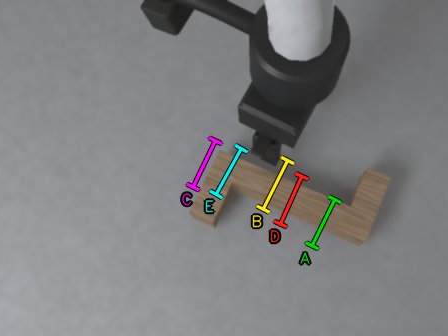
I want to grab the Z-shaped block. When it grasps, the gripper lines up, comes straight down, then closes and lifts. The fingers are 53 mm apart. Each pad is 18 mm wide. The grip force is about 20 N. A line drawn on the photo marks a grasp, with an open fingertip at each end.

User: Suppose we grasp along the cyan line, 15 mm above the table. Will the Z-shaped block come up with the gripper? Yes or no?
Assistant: No
